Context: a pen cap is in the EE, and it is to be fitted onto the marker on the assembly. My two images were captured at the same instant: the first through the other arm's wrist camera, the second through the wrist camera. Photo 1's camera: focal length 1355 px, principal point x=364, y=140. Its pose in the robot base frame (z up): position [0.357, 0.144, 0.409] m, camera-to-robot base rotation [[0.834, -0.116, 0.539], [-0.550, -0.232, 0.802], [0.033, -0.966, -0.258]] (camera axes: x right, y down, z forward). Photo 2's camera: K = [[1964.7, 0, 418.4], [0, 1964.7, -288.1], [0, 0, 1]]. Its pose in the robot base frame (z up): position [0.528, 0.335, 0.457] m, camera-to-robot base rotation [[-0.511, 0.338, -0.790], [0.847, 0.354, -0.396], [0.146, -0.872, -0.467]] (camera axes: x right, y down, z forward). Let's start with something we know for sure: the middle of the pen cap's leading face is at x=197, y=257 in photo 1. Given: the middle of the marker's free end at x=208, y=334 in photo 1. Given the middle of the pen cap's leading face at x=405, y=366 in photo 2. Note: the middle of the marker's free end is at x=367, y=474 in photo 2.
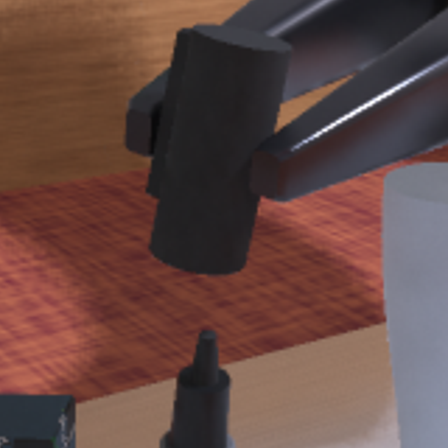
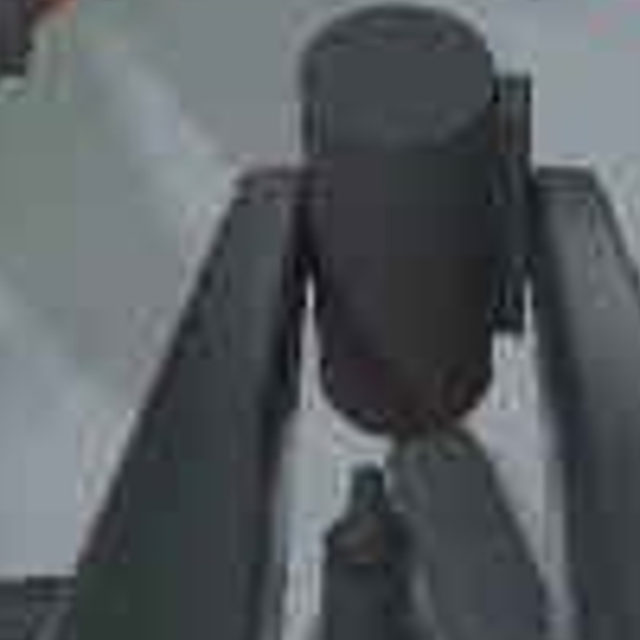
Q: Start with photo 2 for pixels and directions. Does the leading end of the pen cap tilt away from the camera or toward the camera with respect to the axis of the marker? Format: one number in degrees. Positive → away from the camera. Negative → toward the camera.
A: 11

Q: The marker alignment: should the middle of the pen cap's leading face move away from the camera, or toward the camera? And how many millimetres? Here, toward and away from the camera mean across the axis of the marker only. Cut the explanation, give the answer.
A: Away, 0.3 mm
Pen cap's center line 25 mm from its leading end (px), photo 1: x=235, y=73
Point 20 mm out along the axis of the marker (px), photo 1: x=220, y=199
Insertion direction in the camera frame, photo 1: [-0.13, 0.91, 0.39]
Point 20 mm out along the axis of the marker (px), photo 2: x=364, y=258
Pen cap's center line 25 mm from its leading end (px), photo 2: x=398, y=124
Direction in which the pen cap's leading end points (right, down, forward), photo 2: [0.02, 0.83, 0.56]
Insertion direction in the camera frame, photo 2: [0.00, 0.92, 0.39]
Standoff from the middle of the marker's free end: 10.5 mm
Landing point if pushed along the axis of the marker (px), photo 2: x=406, y=477
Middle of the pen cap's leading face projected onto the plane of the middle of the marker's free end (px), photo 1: x=190, y=326

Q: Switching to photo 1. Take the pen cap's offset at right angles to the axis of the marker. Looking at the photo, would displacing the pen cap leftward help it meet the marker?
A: No

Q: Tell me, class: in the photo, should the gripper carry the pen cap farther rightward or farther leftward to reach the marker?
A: It should carry it farther rightward.

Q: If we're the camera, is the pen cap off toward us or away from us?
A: away from us
